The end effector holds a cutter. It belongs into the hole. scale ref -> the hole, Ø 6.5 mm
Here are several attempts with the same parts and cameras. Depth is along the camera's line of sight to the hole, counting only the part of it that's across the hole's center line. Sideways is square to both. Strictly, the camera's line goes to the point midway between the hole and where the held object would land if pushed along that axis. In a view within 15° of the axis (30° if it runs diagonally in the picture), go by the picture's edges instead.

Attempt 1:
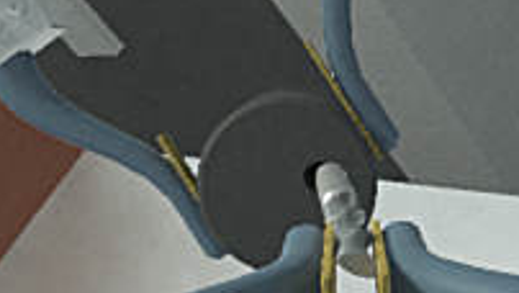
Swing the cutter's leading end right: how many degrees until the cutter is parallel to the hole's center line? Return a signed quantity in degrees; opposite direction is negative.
4
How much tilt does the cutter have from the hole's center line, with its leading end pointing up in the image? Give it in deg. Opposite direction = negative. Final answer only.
0
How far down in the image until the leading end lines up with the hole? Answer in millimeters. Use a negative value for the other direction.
2
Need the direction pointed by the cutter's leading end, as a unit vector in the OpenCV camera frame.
[-0.06, -0.07, 1.00]
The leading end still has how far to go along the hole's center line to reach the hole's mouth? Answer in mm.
Can't tell exactly when looking along the axis: about 12 to 33 mm. A side view would settle it.

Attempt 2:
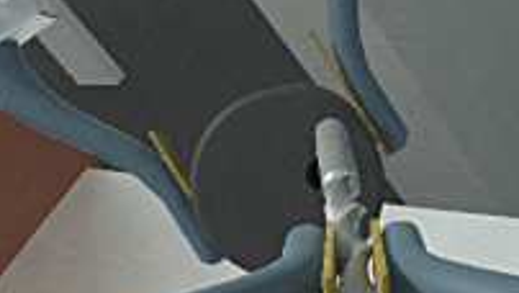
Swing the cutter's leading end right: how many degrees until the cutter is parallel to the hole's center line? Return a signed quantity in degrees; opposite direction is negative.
4
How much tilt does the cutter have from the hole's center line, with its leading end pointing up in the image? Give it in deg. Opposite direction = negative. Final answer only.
12
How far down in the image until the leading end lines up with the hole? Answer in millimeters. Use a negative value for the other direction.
8
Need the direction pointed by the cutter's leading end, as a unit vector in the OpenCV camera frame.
[-0.07, -0.25, 0.97]
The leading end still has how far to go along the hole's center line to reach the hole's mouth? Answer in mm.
Can't tell exactly when looking along the axis: about 0 to 19 mm. A side view would settle it.

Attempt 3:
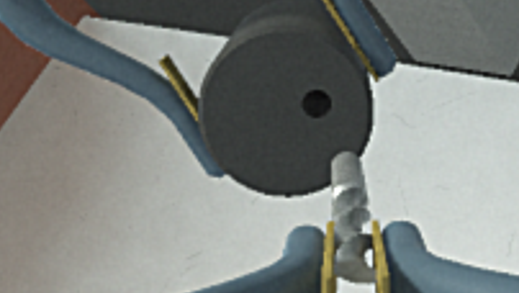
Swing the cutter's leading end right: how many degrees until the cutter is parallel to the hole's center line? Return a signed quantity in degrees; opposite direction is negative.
0
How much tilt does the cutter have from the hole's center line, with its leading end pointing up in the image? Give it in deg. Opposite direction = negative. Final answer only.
-7
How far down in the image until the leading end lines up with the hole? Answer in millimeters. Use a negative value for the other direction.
-7
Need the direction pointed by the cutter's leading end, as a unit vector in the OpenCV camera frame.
[-0.01, -0.12, 0.99]
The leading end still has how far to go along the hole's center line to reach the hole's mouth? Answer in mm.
Can't tell exactly when looking along the axis: about 20 to 41 mm. A side view would settle it.

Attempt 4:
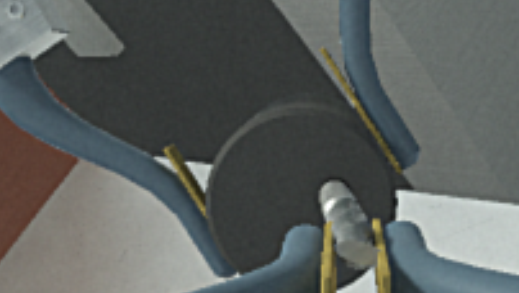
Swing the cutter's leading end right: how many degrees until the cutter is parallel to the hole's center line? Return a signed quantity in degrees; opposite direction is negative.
3
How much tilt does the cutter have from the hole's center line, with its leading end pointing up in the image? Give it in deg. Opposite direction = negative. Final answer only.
-4
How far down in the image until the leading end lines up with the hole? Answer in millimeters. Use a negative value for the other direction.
0
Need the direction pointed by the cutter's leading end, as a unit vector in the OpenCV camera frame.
[-0.05, 0.00, 1.00]
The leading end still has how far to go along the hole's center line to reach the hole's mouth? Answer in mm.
Can't tell exactly when looking along the axis: about 0 to 19 mm. A side view would settle it.

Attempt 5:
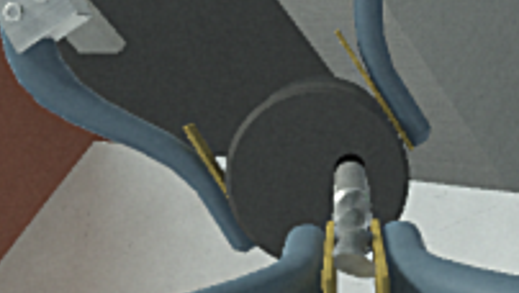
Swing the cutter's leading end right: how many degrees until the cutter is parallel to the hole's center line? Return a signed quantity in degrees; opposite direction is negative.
0
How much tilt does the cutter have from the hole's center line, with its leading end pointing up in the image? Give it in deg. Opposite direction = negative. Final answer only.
0
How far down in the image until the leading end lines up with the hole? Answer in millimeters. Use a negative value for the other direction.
0
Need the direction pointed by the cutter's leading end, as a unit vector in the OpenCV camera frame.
[0.00, -0.08, 1.00]
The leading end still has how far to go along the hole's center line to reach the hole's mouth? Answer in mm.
Can't tell exactly when looking along the axis: about 8 to 29 mm. A side view would settle it.

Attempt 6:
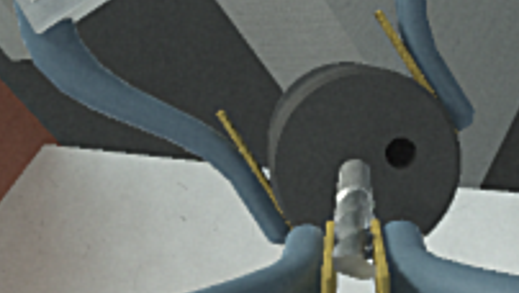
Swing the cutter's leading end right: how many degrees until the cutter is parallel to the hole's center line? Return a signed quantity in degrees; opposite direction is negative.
-5
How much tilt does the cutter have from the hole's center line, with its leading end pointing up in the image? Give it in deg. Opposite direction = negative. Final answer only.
1
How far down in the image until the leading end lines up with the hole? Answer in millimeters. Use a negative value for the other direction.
-4
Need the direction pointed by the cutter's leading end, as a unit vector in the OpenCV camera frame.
[0.01, -0.09, 1.00]
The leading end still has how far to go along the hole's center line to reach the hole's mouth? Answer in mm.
Can't tell exactly when looking along the axis: about 0 to 19 mm. A side view would settle it.

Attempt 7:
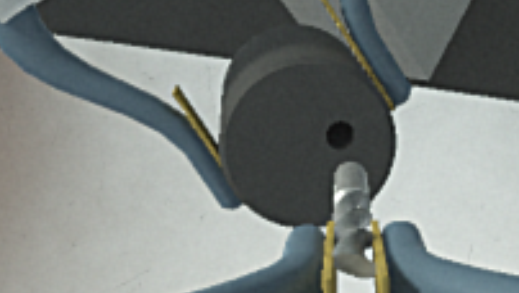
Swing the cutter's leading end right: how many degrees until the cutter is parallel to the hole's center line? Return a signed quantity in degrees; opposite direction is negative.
-3
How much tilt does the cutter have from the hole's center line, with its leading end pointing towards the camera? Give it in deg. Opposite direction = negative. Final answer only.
-11
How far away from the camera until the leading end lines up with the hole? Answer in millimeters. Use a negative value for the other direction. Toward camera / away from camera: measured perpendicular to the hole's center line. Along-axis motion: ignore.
-3
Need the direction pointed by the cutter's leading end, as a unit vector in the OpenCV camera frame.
[0.00, -0.08, 1.00]
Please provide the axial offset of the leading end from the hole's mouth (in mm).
21 mm

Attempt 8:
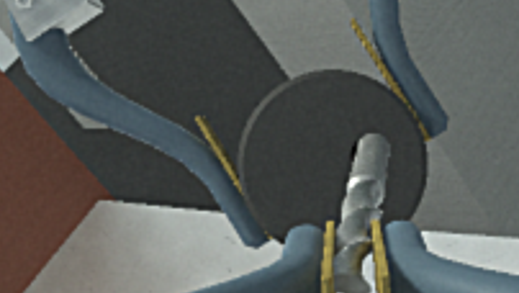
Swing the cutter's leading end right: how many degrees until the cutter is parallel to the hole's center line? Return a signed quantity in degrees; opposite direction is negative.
-4
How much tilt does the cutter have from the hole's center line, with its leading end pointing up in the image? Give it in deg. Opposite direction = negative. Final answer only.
12
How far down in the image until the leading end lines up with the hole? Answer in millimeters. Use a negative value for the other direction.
2
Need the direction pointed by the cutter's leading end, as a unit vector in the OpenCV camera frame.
[0.07, -0.19, 0.98]
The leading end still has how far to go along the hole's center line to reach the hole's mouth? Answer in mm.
Can't tell exactly when looking along the axis: about 4 to 24 mm. A side view would settle it.
